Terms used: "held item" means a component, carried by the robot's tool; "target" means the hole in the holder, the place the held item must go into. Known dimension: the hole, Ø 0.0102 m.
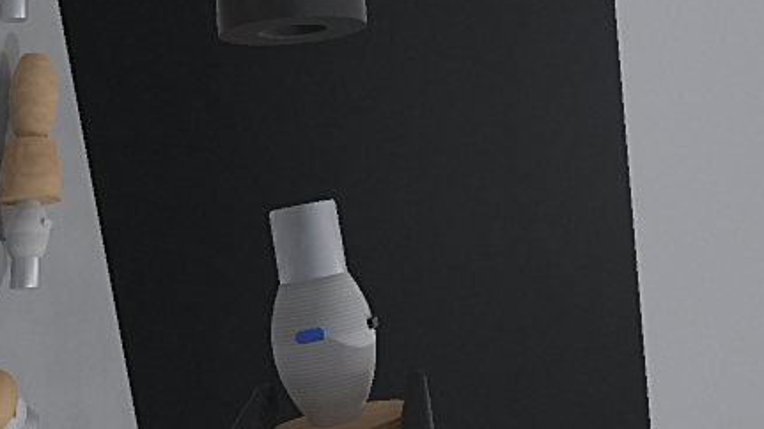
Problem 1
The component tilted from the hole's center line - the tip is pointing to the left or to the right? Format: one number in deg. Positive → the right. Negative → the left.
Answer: -4.8
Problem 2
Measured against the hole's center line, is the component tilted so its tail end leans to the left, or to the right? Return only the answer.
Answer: Right
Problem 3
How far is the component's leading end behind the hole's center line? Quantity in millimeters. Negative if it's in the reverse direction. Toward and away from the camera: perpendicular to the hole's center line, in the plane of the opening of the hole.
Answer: 1.8
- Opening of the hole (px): (293, 31)
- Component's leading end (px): (301, 205)
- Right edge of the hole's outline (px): (326, 28)
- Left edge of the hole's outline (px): (260, 34)
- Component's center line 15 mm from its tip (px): (318, 307)
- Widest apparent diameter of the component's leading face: 63 px
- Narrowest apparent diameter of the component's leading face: 2 px
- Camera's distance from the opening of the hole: 15.5 cm
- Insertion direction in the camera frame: [-0.10, -0.98, 0.18]
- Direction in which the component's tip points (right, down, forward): [-0.19, -0.96, 0.19]
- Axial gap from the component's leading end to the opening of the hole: 26.3 mm
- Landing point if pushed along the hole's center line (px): (288, 34)
